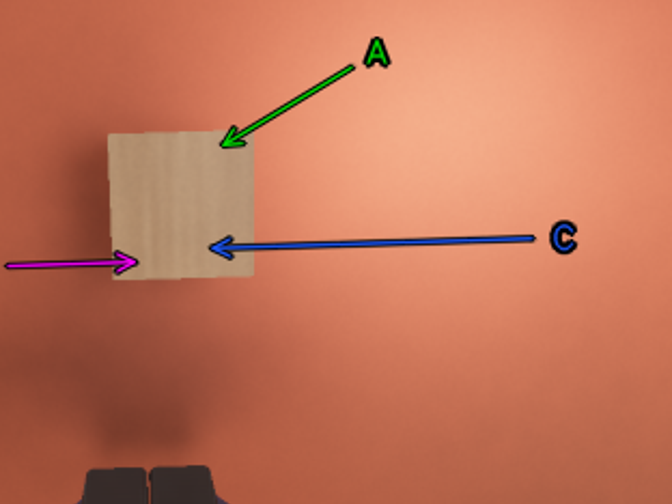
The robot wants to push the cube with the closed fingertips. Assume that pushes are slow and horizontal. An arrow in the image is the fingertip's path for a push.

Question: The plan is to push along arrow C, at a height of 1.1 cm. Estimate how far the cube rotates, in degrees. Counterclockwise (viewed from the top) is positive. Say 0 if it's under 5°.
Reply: -38
